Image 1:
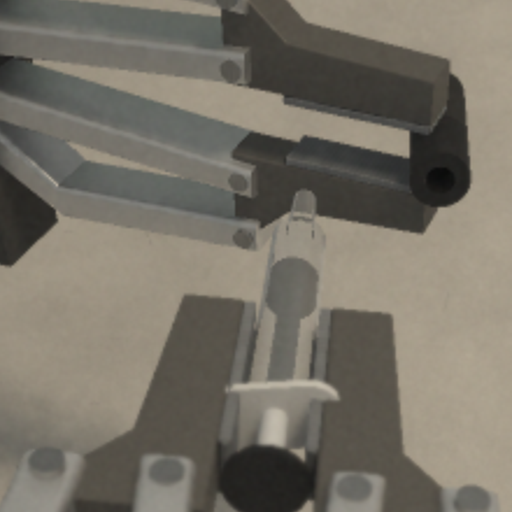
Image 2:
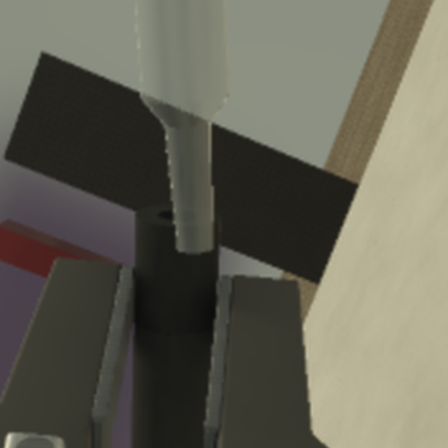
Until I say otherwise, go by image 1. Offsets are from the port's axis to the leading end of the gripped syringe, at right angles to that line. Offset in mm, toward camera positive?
-4 mm
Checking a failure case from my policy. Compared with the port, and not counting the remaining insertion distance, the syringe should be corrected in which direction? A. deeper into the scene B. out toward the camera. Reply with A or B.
B
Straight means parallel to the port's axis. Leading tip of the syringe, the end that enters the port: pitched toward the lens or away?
Away
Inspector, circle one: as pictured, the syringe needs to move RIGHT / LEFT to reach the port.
Right
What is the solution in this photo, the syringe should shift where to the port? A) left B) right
B
